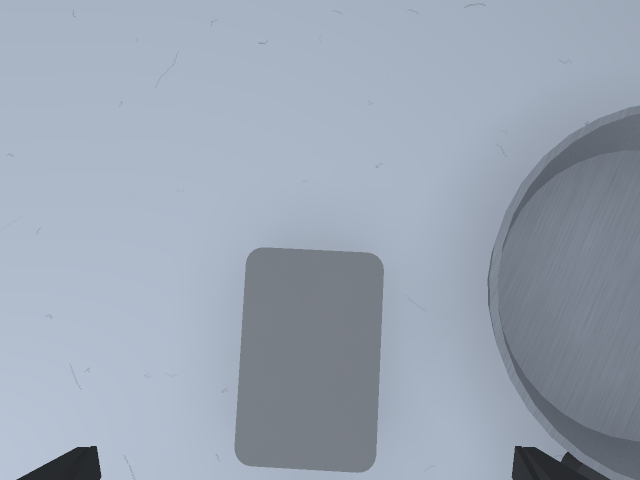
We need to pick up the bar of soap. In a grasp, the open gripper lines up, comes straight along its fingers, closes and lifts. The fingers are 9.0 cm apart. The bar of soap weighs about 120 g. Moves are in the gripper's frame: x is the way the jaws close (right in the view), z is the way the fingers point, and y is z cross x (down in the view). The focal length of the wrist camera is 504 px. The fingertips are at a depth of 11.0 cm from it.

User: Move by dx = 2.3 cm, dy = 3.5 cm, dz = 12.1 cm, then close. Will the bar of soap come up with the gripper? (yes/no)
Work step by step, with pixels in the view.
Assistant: Open fingertips: (270, 345) and (463, 344)
Their height above the table: 0.9 cm
Way in: a finger hits the bar of soap at (265, 376).
Answer: no

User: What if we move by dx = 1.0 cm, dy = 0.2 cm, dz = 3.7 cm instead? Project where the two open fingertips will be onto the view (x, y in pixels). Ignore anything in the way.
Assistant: (189, 378) and (501, 377)
